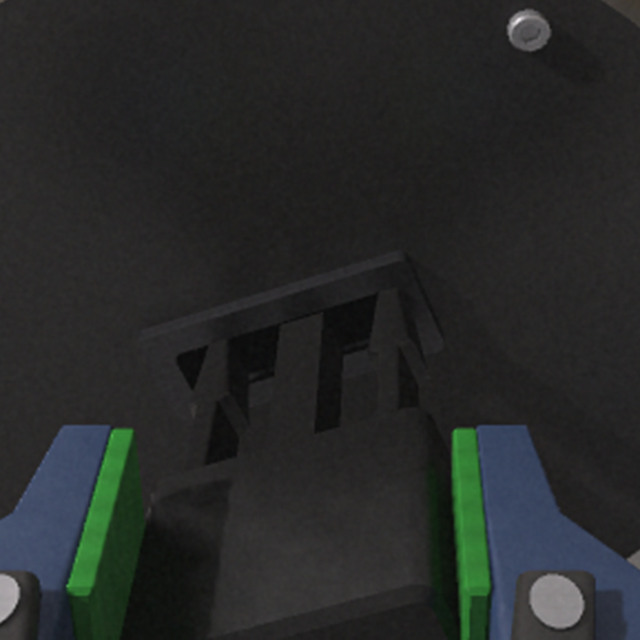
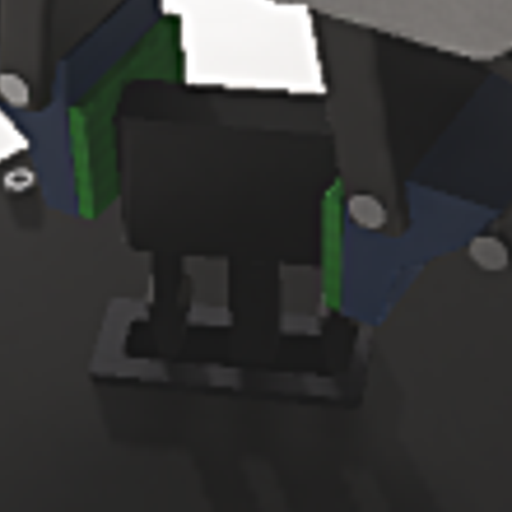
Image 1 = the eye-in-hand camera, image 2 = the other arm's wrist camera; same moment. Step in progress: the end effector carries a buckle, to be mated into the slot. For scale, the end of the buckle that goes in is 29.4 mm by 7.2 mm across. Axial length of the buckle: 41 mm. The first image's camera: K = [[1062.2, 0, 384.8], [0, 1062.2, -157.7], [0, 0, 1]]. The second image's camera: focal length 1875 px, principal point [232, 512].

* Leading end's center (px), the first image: [312, 336]
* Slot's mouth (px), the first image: [290, 345]
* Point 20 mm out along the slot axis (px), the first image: [275, 484]
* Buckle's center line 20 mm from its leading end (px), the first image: [300, 474]
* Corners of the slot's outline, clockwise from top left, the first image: [171, 355], [388, 289], [410, 336], [196, 399]
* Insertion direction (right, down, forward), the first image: [0.00, -0.33, 0.94]
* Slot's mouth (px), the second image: [232, 347]
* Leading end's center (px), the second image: [256, 345]
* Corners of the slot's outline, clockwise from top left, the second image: [131, 317], [343, 337], [336, 377], [120, 356]
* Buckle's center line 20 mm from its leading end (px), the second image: [253, 235]
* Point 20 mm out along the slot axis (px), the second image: [228, 237]
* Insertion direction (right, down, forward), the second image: [0.03, 0.65, 0.76]
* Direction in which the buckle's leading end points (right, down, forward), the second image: [0.03, 0.65, 0.76]
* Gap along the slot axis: 0.1 mm
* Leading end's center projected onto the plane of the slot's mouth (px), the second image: [256, 346]
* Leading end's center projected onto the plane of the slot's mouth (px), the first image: [312, 335]
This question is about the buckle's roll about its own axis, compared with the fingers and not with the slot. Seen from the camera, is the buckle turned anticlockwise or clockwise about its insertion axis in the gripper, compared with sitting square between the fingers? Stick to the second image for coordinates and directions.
Anticlockwise
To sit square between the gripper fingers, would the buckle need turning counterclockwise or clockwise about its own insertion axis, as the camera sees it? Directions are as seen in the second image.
Clockwise
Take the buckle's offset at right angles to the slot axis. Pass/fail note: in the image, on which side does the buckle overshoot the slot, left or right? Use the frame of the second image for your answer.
Right
